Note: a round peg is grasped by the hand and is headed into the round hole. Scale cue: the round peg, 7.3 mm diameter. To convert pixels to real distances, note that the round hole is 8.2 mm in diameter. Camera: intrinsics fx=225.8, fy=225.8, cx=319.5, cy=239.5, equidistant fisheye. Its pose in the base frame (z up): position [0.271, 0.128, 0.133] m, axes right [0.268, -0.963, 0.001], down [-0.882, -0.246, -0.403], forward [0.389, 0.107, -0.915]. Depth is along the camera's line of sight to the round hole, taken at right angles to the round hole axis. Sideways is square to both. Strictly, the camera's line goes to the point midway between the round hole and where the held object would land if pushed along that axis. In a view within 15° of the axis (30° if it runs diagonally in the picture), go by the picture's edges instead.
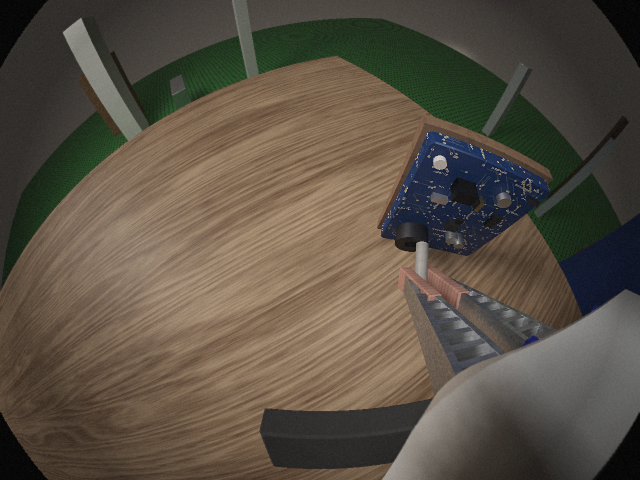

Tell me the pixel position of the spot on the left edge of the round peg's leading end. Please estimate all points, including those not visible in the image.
(416, 244)
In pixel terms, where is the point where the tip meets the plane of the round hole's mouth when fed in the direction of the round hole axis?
(422, 244)
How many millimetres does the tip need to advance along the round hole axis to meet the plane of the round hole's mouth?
0.1 mm
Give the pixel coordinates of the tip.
(422, 244)
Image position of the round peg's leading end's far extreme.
(422, 247)
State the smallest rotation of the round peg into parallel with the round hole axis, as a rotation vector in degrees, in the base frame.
[0, 0, 0]
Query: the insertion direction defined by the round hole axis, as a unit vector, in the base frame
[1.00, 0.05, 0.00]
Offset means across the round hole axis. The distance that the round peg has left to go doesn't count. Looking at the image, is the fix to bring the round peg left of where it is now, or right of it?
The fix is to bring it left.
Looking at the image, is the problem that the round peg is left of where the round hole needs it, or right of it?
It's right of it.
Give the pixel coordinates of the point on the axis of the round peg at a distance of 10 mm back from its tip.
(421, 260)
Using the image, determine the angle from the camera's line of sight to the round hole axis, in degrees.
64.7
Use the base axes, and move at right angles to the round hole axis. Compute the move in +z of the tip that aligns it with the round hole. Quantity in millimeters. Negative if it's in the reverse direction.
-3.9
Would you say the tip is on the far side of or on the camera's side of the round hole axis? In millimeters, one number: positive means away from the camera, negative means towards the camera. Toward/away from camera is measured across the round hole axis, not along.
-1.7
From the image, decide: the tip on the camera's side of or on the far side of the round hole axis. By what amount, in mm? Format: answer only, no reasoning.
1.7 mm to the camera's side
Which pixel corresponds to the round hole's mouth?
(411, 245)
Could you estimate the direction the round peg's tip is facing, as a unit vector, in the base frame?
[1.00, 0.05, 0.00]
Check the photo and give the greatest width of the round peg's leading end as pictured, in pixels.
12
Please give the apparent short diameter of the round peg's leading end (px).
6
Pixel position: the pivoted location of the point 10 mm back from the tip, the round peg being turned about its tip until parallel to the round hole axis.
(421, 260)
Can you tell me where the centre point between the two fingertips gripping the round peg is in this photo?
(415, 276)
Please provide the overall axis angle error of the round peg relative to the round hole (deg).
0.0
